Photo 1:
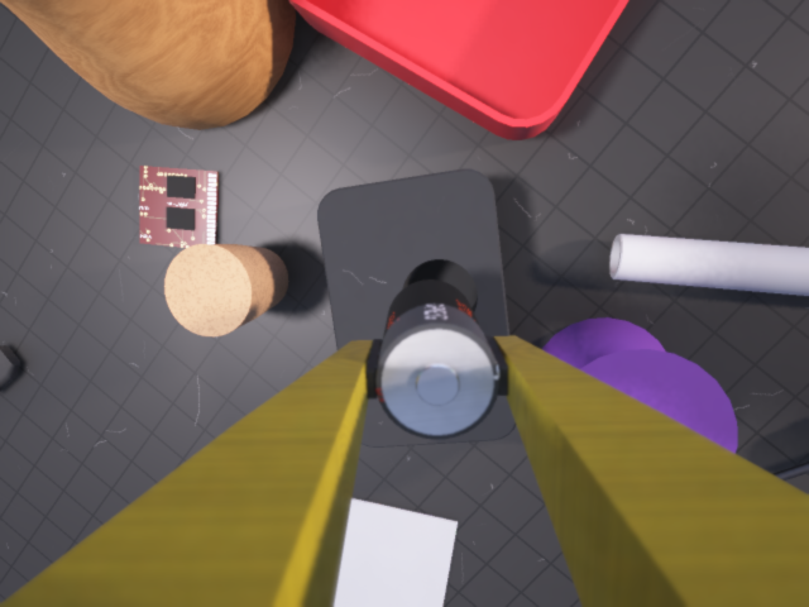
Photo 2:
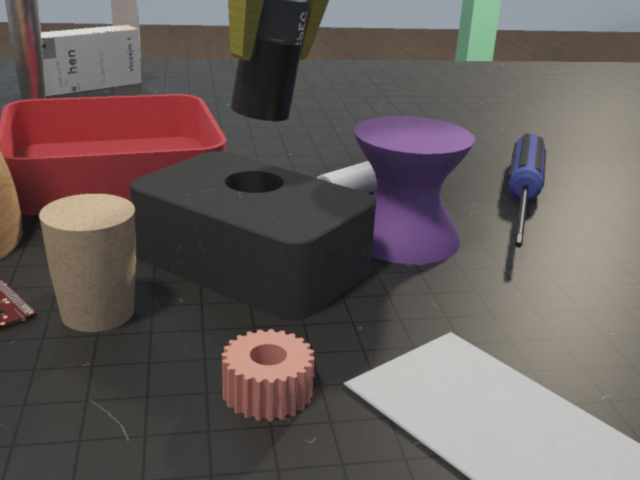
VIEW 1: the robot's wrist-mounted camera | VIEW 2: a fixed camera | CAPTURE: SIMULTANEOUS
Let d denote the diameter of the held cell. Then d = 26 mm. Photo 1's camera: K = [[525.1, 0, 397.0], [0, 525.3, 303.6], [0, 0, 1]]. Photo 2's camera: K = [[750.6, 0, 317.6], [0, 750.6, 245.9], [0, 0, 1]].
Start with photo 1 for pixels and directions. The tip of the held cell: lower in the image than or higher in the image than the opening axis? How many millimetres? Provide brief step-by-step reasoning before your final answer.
Leading end at x=430, y=321, opening at x=439, y=297
Gap along the axis ≈ 33.2 mm
Pushed straight in, it lands at x=439, y=305
Its miss has a component of 7.9 px toward the bottom of the picture
Scale that way ≈ 2.73 px/mm
Offset = 7.9 / 2.73 = 2.9 mm
=> 2.9 mm lower
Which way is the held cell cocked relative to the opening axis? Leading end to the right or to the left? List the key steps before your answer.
Leading end at x=430, y=321
50 mm back along its center line: x=437, y=383
If it were straight, that would be at x=405, y=365
The difference has a component of 31.8 px to the right
At about 4.77 px/mm, that's 31.8 / 4.77 = 6.7 mm
Its back end leans asin(6.7 / 50) = 8° that way, so its leading end points to the left
=> left
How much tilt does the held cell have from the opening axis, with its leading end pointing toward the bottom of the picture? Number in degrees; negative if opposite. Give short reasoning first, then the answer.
Leading end at x=430, y=321
50 mm back along its center line: x=437, y=383
If it were straight, that would be at x=405, y=365
The difference has a component of 17.6 px toward the bottom of the picture
At about 4.64 px/mm, that's 17.6 / 4.64 = 3.8 mm
Its back end leans asin(3.8 / 50) = 4° that way, so its leading end points toward the top of the picture
=> -4
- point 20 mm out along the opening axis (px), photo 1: x=433, y=305
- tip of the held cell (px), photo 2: x=259, y=112
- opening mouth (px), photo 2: x=254, y=181
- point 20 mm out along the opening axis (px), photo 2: x=254, y=139
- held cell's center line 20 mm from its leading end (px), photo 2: x=267, y=67
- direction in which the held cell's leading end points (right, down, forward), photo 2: [-0.19, 0.90, 0.39]
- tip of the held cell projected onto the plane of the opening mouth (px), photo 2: x=259, y=183
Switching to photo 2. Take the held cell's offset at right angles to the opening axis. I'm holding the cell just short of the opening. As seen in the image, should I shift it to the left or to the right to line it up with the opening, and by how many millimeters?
To the left, 2.1 mm
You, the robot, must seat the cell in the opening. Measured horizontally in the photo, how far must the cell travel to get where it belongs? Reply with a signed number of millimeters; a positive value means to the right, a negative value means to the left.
-2.1 mm
